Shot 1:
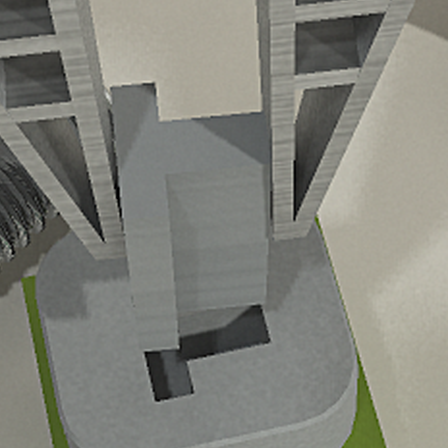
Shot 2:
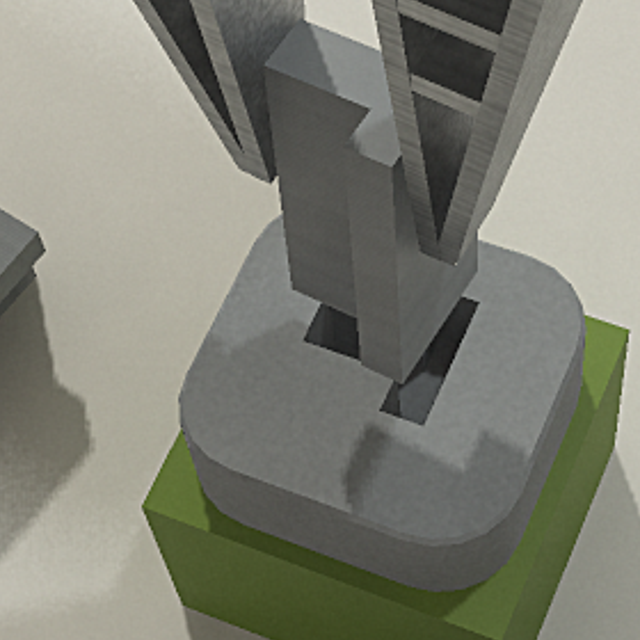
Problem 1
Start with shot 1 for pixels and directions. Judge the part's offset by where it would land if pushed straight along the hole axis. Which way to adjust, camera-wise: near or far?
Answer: Near.
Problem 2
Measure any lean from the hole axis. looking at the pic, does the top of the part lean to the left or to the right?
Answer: right
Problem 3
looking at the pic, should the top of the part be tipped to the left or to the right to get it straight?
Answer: left
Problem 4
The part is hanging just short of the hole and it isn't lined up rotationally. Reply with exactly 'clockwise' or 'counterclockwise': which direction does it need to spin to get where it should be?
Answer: counterclockwise
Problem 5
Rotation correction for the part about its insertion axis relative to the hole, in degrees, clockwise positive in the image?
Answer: -7
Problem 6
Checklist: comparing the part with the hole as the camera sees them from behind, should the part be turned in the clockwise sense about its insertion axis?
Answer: No
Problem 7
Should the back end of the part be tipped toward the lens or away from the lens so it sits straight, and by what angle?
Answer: Away from the lens, 5°
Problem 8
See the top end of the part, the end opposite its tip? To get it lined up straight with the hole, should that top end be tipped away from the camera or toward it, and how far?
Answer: Away from the camera, 5 degrees.
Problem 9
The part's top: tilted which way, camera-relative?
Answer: Toward the camera.
